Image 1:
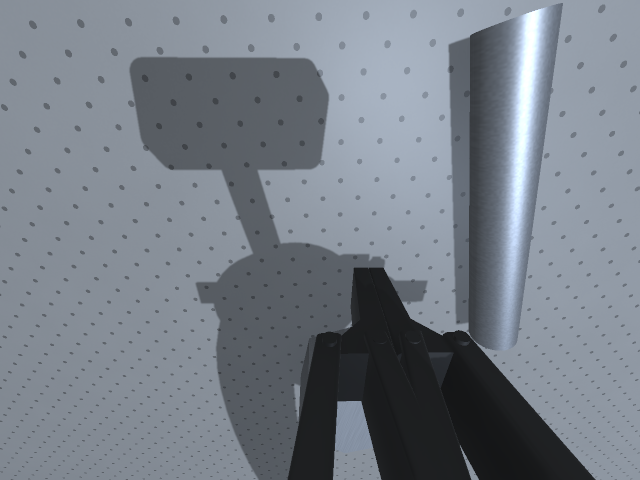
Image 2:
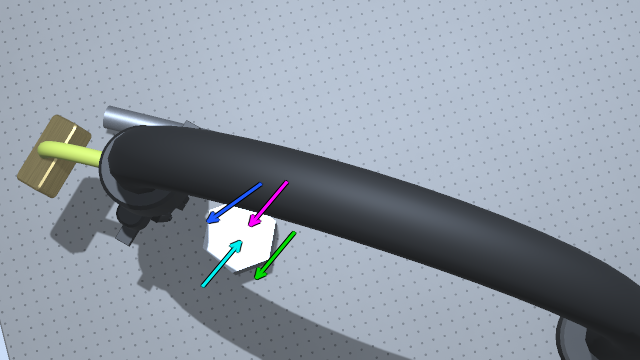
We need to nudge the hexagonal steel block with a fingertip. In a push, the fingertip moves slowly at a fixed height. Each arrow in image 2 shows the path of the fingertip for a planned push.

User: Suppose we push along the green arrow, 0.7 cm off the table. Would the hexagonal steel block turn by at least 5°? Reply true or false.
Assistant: true
